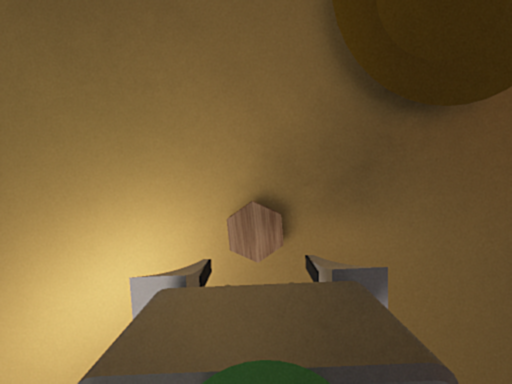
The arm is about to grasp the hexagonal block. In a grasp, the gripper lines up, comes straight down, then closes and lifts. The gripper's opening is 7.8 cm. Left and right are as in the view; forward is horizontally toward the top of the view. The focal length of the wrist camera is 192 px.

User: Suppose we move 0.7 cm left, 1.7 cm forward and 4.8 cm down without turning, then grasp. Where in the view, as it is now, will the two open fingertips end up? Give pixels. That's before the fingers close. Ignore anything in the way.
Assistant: (215, 229) and (287, 226)

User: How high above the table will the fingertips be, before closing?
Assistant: 0.9 cm

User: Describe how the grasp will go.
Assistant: It's held firmly, and lifts cleanly.

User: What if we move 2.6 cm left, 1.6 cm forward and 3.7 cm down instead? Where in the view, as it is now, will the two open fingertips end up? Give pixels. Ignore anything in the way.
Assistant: (193, 233) and (270, 230)

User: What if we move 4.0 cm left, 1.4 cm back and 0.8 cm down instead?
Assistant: (168, 276) and (256, 272)
